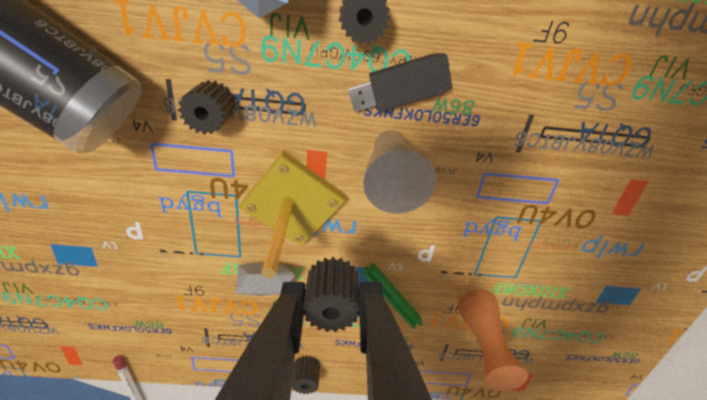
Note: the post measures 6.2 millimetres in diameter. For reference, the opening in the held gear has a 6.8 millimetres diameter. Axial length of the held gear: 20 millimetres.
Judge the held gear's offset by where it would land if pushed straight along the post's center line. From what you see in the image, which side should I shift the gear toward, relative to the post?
The left
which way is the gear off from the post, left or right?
right
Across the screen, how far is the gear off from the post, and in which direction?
27.5 mm to the right
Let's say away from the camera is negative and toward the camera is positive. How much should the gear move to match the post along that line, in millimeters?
-7.5 mm
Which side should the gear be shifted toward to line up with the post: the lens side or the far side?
the far side
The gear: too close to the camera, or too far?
Too close
